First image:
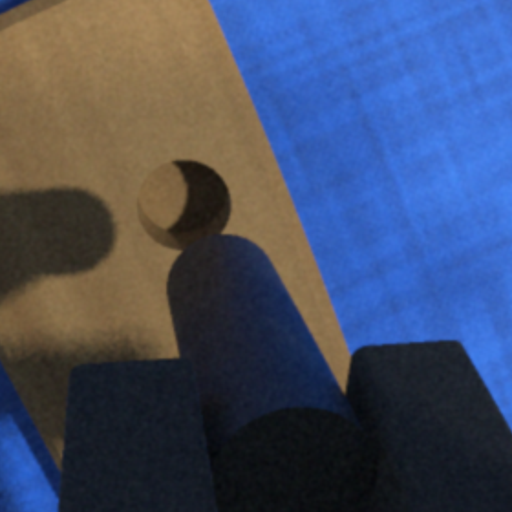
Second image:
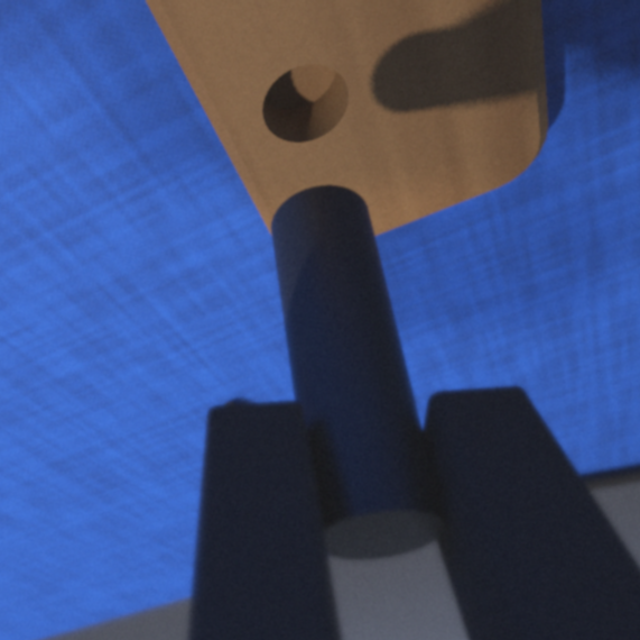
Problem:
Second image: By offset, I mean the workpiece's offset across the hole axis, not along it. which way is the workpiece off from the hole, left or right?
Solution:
left
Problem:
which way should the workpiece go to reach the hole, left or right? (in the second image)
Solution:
right
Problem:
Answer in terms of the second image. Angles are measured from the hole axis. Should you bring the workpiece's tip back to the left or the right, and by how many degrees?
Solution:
The left, 3.4°
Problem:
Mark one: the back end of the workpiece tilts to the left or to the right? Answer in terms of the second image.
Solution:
left
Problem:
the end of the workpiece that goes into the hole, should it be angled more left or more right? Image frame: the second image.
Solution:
left
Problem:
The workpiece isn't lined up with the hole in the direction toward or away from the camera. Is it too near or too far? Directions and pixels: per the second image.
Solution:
Too near
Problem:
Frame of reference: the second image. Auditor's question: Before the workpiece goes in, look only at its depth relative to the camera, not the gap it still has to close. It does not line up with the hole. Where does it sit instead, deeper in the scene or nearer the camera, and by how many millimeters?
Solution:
Nearer the camera, 2.3 mm
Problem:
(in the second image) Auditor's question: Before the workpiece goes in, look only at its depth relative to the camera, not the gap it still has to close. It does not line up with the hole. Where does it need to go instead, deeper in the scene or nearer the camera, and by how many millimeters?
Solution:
Deeper in the scene, 2.3 mm
